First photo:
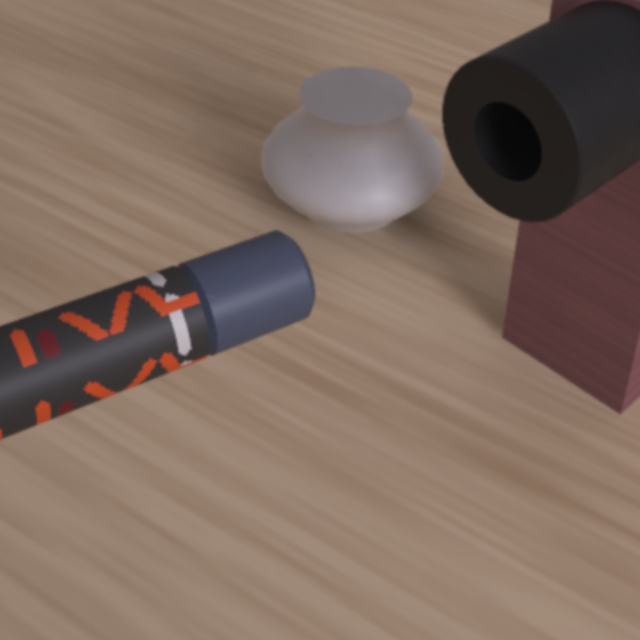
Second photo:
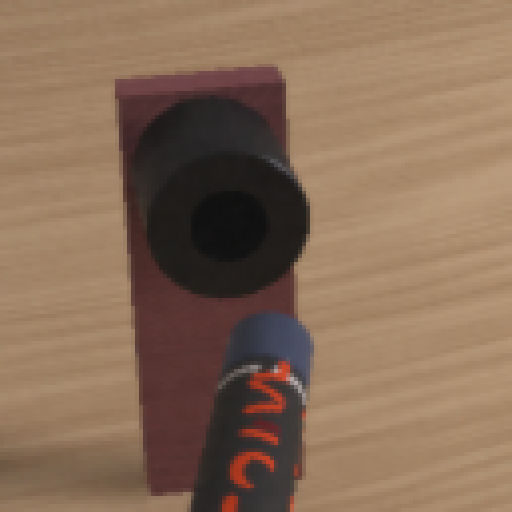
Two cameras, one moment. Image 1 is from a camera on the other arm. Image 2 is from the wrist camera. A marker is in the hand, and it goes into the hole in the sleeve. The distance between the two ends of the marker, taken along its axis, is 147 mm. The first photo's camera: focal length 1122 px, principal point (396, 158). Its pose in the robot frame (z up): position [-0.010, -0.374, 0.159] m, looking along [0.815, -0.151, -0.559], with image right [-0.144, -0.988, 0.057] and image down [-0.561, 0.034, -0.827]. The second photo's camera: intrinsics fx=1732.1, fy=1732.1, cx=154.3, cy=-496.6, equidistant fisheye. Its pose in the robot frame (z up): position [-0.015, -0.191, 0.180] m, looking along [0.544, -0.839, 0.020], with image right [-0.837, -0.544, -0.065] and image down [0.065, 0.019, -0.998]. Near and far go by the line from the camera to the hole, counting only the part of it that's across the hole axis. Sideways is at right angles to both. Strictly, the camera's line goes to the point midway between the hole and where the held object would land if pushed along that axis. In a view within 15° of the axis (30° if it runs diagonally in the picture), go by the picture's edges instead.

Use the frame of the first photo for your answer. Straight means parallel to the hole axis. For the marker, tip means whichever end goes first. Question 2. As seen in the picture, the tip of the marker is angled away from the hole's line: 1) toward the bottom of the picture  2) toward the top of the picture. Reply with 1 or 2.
1
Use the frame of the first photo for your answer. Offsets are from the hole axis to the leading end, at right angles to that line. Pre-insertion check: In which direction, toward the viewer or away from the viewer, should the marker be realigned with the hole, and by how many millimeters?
Toward the viewer, 0.7 mm
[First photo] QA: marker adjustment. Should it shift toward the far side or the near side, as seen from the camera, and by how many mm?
Near side, 0.7 mm
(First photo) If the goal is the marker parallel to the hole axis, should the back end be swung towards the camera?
Yes
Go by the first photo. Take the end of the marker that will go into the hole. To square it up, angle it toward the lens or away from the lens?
Away from the lens
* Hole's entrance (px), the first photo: (507, 141)
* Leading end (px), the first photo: (296, 272)
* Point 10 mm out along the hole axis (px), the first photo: (464, 167)
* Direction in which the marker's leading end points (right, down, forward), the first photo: [0.84, -0.28, 0.47]
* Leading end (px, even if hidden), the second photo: (270, 344)
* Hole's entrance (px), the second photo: (229, 226)
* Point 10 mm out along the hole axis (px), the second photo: (237, 249)
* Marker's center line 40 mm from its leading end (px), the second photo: (243, 495)
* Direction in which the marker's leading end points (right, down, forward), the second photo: [0.14, 0.00, 0.99]
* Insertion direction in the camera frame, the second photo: [-0.09, 0.03, 1.00]
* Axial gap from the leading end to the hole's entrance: 0.0427 m
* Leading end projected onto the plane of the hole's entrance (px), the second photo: (229, 231)
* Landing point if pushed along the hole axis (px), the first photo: (506, 147)
